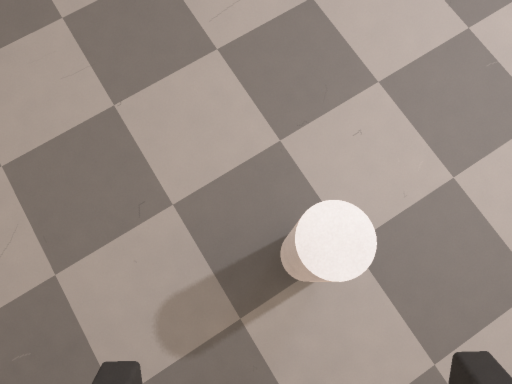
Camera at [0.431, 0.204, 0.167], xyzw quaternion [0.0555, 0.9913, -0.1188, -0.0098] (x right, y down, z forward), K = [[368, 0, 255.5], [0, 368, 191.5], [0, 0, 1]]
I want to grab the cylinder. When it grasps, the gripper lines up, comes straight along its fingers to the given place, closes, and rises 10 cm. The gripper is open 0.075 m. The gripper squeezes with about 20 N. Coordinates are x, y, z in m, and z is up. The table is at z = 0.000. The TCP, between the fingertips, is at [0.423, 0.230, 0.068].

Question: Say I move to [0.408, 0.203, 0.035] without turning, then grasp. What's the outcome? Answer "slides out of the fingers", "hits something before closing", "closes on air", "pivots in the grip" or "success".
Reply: success
